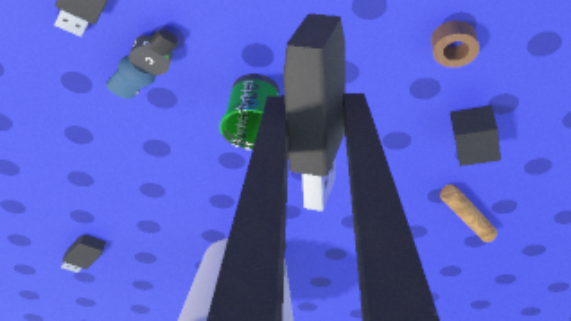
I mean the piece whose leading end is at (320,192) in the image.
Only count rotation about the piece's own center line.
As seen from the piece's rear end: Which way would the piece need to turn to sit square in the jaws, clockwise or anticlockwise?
Anticlockwise
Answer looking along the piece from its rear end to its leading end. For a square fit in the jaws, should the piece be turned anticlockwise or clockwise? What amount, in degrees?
Anticlockwise, 17°
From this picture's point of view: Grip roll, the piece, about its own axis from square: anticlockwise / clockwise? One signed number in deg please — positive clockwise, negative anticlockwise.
17
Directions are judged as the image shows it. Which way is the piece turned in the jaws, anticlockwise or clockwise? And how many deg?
Clockwise, 17°
